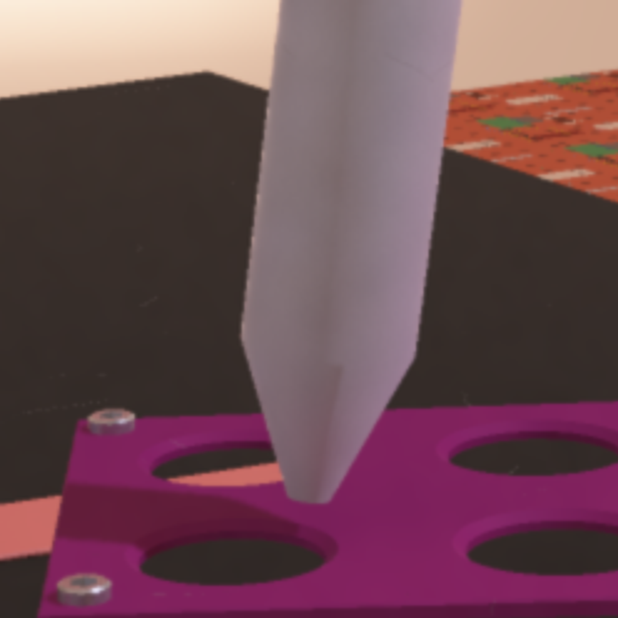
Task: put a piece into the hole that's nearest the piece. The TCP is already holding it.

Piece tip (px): [308, 497]
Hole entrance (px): [231, 550]
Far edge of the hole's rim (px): [231, 522]
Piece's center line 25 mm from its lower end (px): [332, 308]
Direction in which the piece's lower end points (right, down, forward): [-0.09, 0.95, 0.31]
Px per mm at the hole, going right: 7.8
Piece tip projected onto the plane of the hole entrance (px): [309, 529]
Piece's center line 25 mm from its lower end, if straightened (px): [304, 310]

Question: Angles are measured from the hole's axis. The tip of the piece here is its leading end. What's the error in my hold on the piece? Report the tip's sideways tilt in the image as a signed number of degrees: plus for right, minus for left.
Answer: -8.3°

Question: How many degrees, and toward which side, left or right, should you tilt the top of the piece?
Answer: 8.3 degrees, left

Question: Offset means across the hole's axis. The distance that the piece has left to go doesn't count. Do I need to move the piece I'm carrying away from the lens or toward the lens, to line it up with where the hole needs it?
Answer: I need to move it toward the lens.

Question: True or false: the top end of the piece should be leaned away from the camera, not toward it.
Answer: False

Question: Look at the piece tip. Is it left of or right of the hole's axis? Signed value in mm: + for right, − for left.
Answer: +10.2

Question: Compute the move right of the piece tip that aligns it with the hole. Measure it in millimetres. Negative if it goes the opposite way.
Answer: -10.2
